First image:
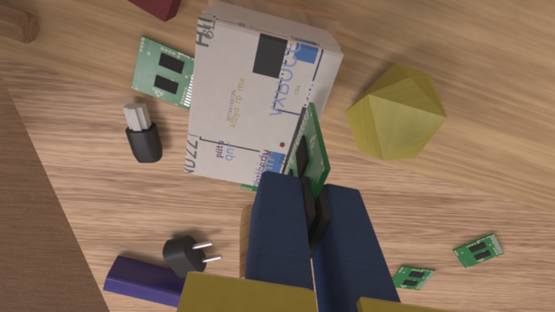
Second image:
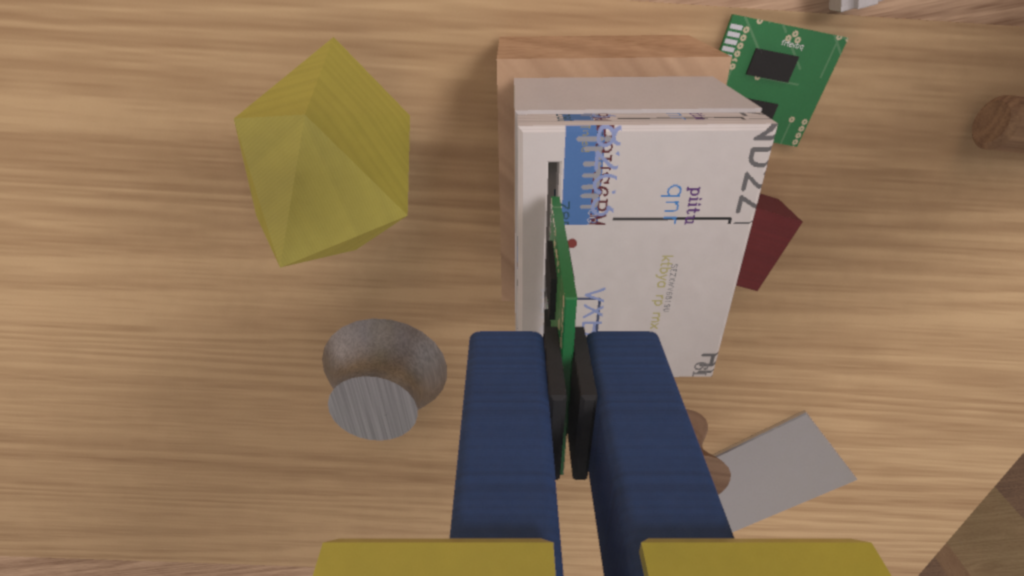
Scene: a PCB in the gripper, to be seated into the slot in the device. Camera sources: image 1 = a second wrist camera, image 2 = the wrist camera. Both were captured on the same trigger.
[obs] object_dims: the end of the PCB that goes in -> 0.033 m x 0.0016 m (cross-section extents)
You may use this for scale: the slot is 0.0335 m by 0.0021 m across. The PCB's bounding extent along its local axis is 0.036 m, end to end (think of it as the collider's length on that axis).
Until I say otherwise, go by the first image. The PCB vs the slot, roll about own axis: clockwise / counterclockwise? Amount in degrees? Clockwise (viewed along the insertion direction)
Clockwise, 1°
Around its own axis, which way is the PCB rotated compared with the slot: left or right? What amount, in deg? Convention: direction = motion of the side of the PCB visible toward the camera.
Right, 1°
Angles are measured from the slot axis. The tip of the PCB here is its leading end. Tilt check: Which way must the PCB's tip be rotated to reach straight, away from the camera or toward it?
The tip must be rotated 2° away from the camera.
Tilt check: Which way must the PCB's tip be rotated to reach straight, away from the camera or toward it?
The tip must be rotated 2° away from the camera.
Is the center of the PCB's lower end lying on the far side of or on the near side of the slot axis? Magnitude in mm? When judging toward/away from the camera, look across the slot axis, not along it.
Near side, 4 mm
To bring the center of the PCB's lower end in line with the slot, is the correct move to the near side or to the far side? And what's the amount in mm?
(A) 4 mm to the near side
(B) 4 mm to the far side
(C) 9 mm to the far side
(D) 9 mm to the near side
B
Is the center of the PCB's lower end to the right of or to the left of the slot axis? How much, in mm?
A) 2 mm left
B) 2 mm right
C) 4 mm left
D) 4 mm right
B
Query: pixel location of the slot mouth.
(292, 146)
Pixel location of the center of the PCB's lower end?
(297, 142)
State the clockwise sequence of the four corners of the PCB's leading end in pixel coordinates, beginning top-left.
(309, 101), (313, 102), (286, 176), (283, 175)
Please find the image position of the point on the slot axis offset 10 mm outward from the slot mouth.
(294, 161)
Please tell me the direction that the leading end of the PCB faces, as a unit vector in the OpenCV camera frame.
[-0.01, -0.59, 0.81]
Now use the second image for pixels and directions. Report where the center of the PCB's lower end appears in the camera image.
(551, 274)
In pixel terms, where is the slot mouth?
(551, 243)
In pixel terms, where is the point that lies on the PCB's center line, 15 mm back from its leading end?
(555, 315)
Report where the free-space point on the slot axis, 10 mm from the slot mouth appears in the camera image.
(554, 268)
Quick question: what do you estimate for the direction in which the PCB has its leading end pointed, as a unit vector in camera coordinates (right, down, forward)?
[0.02, -0.51, 0.86]
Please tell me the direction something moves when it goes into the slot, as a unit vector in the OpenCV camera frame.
[0.00, -0.54, 0.84]
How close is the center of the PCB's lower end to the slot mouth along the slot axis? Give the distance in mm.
5 mm
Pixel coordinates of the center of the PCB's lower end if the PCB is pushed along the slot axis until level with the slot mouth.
(550, 263)
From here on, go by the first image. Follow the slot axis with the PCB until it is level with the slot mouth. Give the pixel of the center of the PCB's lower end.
(296, 136)
